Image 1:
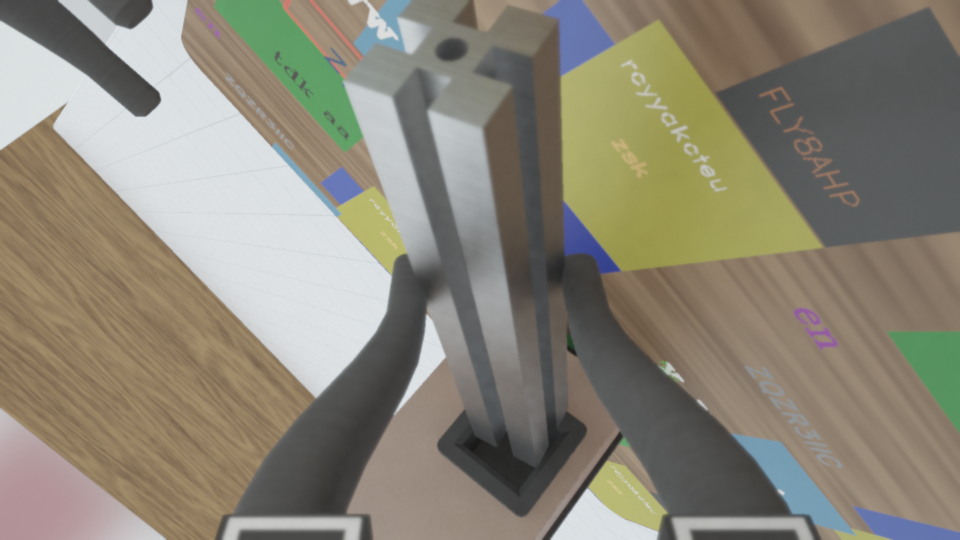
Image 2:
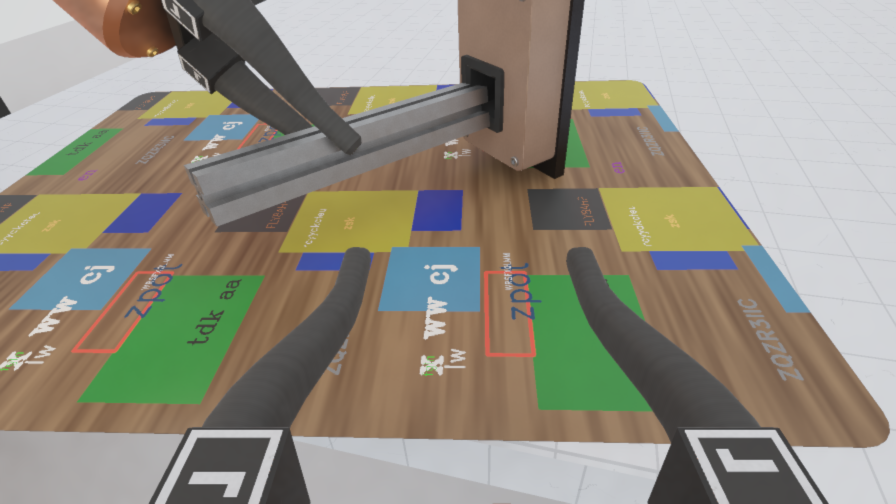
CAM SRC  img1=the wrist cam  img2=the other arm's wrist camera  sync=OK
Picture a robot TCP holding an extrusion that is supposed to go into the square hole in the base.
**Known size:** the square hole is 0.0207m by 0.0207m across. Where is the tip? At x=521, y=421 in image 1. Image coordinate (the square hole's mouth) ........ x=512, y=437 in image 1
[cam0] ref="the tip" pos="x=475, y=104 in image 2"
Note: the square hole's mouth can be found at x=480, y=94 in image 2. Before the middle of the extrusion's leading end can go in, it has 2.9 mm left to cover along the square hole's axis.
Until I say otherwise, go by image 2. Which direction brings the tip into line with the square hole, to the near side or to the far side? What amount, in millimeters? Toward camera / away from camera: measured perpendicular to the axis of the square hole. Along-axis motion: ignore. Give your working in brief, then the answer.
Image 2: tip at x=475, y=104, square hole at x=480, y=94
Image 1: tip at x=521, y=421, square hole at x=512, y=437
Let g be the gap along the axis, d the offset away from image 2's camera, and s the offset downward in image 2
s ≈ 4.2 mm
In image 2 it looks 3.5 mm out along the axis: 0.82 g + 0.57 d - 0.01 s = 3.5
In image 1 it looks 2.7 mm across the axis (right is positive): 0.98 d + 0.18 s = 2.7
Solving: g = 2.9 mm, d = 2.0 mm
Answer: near side, 2.0 mm
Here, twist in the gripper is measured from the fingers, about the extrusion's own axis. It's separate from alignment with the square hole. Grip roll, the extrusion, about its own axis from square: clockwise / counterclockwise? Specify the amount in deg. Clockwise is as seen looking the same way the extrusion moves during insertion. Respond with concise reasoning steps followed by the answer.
Across its tip, its midline runs from x=473, y=84 to x=477, y=123
Square in the fingers, that would run from x=467, y=86 to x=483, y=122
So it's rolled about 30° clockwise
Answer: clockwise, 30°
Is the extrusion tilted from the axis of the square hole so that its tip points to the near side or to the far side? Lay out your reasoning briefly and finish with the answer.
If it were straight, the extrusion would be seen about 56° from end-on
It's seen about 52° from end-on
Its rear end leans 56 - 52 = 4° to the near side, so its tip points to the far side
Answer: far side
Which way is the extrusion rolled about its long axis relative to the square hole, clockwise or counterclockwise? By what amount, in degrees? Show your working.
Across its tip, its midline runs from x=473, y=84 to x=477, y=123
Matched to the square hole, that would run from x=475, y=85 to x=475, y=122
So it's rolled about 9° counterclockwise
Answer: counterclockwise, 9°
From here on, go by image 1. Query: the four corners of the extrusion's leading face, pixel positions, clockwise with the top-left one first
x=507, y=378, x=568, y=407, x=536, y=468, x=475, y=435
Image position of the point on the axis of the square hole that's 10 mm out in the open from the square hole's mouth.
x=512, y=426
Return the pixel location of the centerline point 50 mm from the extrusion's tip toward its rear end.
x=508, y=349
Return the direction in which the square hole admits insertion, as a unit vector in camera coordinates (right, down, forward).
[0.05, 0.51, 0.86]
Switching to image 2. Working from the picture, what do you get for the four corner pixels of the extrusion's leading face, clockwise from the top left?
x=461, y=83, x=487, y=86, x=490, y=126, x=465, y=121
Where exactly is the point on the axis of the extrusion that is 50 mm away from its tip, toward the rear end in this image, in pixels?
x=395, y=131
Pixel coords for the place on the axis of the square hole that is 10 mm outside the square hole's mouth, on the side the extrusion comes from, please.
x=464, y=99
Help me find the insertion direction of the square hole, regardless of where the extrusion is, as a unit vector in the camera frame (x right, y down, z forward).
[0.82, -0.38, 0.42]
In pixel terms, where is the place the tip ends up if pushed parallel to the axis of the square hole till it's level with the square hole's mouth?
x=480, y=103
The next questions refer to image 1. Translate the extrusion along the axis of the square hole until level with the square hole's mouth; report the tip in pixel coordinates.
x=521, y=424
